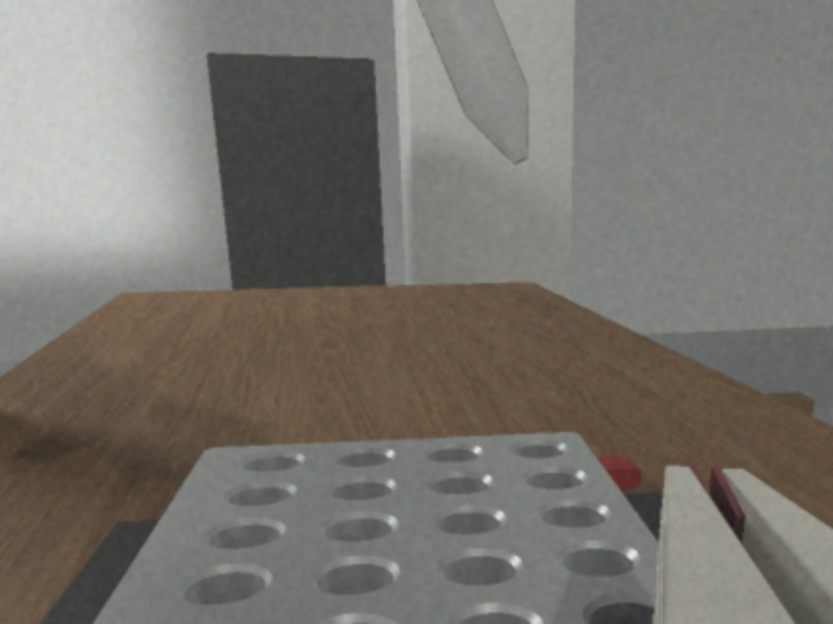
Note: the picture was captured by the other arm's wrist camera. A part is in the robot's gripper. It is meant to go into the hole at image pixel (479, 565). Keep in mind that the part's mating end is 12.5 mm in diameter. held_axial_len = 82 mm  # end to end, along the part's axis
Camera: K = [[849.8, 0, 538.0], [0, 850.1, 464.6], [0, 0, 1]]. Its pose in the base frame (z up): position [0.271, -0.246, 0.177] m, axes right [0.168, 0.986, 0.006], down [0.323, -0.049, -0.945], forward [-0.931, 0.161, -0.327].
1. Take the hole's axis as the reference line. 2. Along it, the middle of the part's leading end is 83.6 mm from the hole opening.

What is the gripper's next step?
Tilt the part's back end 23 degrees right and 9 degrees closer to the camera, pivoting on its tip. Shift the part 0.0090 m left and 0.0035 m farther from the camera. Then push it straight in.
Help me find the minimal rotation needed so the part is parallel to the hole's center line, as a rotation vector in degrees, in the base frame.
[-22, 11, 0]
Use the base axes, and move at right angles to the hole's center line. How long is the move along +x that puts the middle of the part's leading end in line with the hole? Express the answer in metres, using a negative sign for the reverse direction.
-0.0046
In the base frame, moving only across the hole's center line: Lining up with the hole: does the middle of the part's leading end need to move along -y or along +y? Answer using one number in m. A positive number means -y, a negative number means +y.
0.0086
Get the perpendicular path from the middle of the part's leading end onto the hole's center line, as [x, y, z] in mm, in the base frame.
[-4.6, -8.6, 0.0]
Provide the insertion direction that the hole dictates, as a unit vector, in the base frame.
[0.00, 0.00, -1.00]
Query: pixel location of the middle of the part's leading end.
(521, 160)
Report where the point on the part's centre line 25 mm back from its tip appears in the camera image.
(465, 25)
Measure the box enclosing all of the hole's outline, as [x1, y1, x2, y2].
[443, 550, 516, 582]
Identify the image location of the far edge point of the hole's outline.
(480, 550)
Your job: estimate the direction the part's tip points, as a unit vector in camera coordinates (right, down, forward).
[0.40, 0.90, 0.18]
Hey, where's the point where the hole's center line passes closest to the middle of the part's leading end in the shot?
(472, 160)
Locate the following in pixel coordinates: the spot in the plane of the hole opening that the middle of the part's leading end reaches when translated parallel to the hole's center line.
(521, 572)
